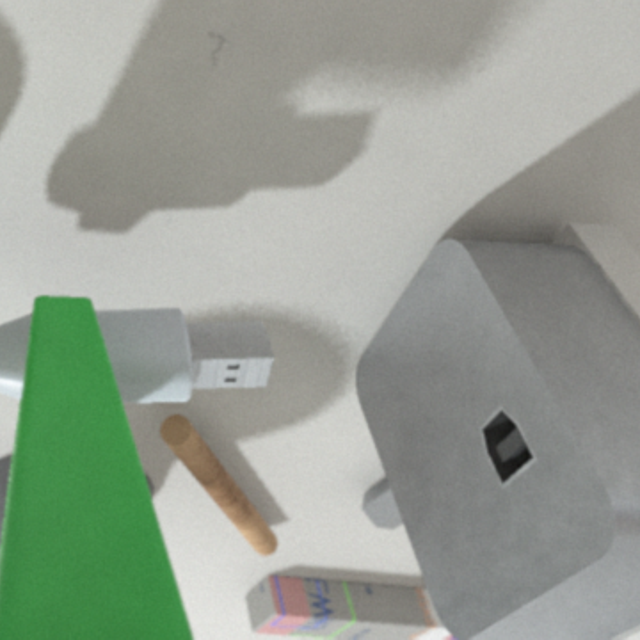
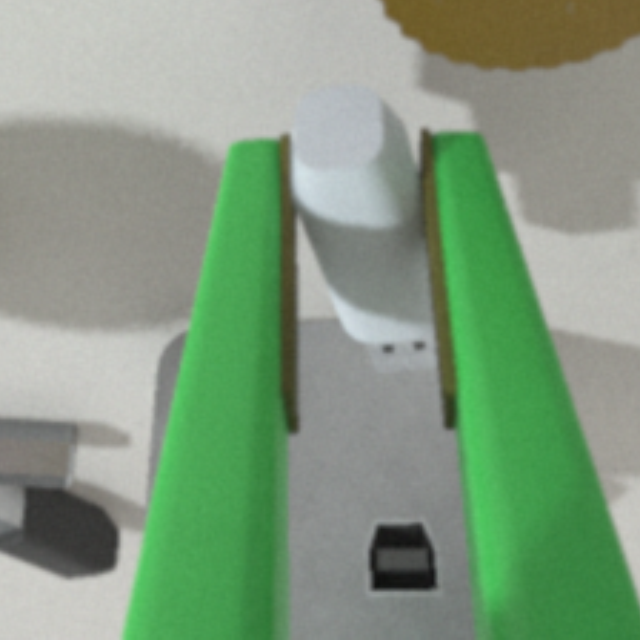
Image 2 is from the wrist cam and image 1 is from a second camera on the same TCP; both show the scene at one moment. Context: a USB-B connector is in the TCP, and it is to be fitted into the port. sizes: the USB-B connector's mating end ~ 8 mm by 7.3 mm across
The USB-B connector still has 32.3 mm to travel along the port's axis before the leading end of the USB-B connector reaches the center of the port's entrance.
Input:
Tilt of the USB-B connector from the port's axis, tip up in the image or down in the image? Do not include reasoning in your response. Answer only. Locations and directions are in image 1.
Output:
Up
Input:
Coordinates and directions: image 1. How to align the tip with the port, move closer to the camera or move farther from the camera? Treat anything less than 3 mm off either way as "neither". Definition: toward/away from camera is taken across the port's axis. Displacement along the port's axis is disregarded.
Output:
Closer
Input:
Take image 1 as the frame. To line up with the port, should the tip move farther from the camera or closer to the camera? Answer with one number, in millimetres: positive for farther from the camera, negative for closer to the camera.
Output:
-3.9
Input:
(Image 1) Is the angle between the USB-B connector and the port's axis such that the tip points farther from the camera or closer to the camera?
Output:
Closer
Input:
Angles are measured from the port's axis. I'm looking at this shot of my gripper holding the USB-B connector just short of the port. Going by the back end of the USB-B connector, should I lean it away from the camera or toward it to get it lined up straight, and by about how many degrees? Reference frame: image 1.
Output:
Toward the camera, 7°
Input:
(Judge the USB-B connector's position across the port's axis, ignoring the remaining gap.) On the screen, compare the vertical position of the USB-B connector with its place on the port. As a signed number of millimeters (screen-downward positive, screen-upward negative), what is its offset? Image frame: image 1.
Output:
-11.6 mm
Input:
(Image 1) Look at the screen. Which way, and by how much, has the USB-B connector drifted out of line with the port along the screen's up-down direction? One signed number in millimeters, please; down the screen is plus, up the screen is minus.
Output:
-11.6 mm
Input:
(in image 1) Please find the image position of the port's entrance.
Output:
[504, 444]
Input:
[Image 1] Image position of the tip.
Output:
[265, 351]
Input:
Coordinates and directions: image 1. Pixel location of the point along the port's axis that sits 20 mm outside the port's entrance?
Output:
[365, 438]
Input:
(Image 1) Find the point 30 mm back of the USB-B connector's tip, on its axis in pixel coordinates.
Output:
[69, 356]
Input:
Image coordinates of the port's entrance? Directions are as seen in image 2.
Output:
[401, 556]
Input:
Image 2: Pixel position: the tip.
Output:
[409, 339]
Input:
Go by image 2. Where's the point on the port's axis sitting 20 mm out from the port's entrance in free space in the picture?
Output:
[397, 493]
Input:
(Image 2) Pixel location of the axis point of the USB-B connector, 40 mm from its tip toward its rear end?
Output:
[341, 135]
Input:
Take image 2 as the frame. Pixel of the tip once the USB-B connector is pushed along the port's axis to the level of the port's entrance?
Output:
[414, 457]
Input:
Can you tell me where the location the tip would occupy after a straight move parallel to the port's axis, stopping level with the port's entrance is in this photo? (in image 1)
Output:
[475, 361]
